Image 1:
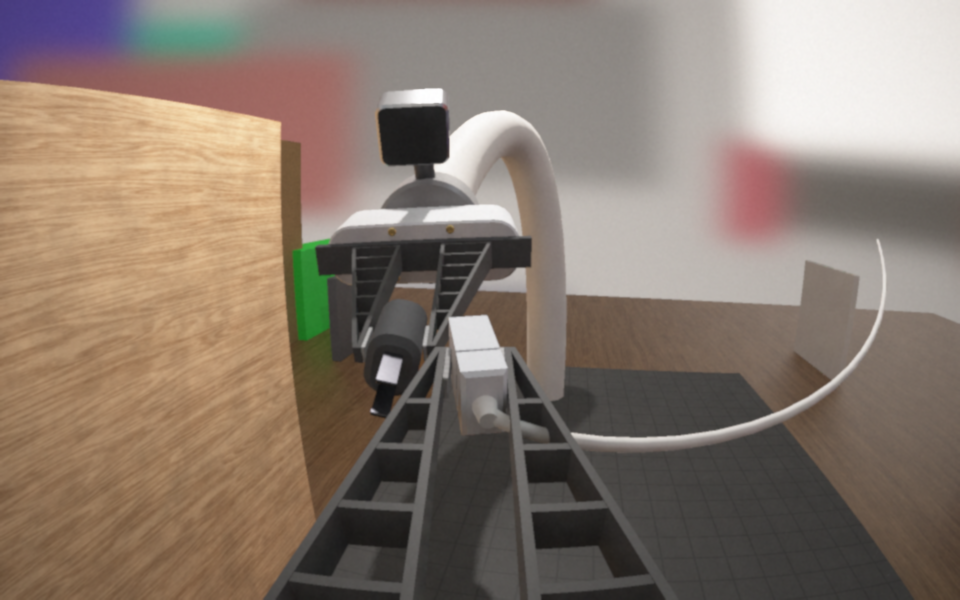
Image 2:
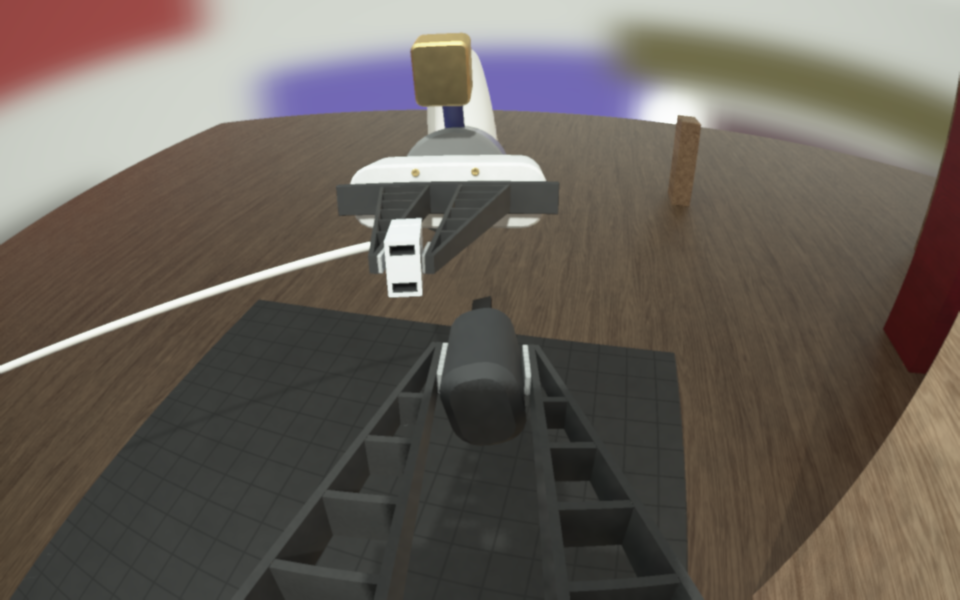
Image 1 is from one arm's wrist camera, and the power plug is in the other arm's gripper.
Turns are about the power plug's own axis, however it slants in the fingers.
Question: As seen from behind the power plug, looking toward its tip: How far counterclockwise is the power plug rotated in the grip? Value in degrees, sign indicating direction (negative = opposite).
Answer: 16
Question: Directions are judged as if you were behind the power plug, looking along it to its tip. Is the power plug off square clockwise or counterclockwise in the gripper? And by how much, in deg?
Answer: counterclockwise, 16°
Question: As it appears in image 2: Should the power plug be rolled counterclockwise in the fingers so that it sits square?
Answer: no
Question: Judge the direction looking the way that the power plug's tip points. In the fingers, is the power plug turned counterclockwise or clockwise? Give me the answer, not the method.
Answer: counterclockwise
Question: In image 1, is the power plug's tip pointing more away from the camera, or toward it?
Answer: toward
